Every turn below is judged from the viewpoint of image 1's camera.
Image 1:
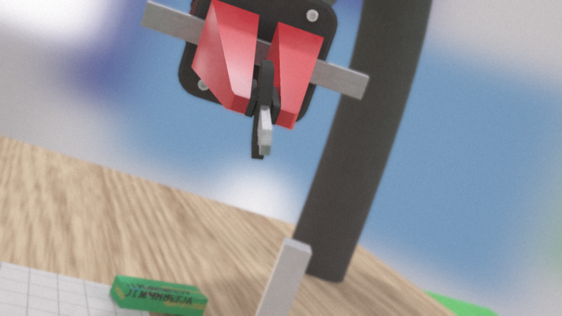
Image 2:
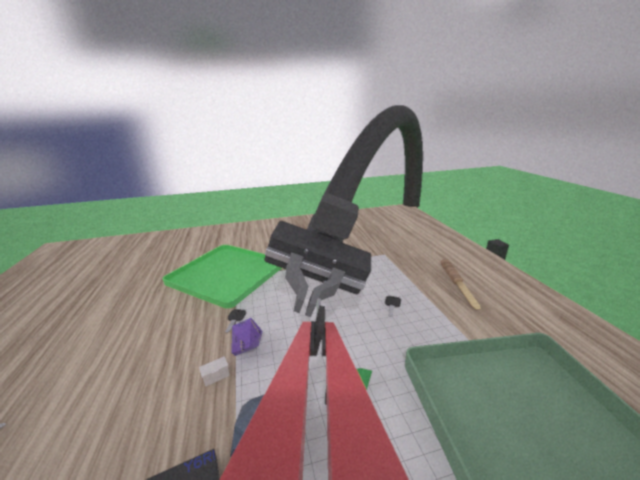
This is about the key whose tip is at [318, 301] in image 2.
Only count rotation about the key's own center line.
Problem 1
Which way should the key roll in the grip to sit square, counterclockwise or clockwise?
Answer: clockwise
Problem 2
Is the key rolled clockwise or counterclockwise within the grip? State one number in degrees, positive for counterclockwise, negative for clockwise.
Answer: 12
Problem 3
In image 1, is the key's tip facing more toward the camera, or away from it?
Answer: toward
